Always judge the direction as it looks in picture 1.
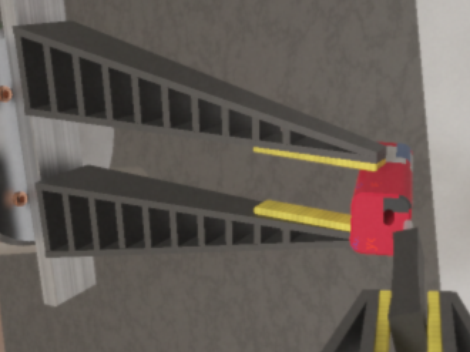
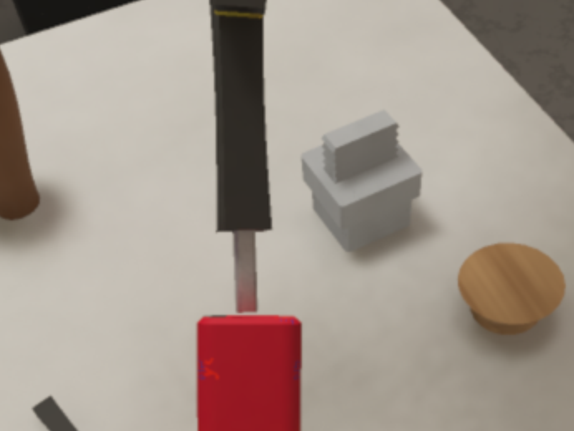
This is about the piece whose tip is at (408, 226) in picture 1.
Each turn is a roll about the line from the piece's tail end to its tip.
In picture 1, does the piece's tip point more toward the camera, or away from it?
away
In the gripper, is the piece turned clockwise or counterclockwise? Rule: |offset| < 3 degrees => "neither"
counterclockwise
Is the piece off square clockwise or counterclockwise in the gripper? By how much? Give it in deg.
12.6 degrees counterclockwise
